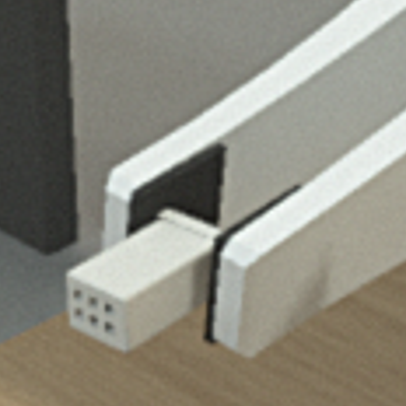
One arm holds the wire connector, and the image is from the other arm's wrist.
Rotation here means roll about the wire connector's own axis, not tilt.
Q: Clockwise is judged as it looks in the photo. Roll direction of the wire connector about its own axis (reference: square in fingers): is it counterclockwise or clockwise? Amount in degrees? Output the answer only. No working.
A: counterclockwise, 8°

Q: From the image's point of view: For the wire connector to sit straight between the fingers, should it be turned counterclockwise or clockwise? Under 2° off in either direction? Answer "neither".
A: clockwise

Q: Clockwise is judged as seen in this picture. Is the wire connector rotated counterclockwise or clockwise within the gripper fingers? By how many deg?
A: counterclockwise, 8°

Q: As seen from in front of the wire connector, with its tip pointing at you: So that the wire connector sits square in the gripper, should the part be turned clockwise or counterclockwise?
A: clockwise
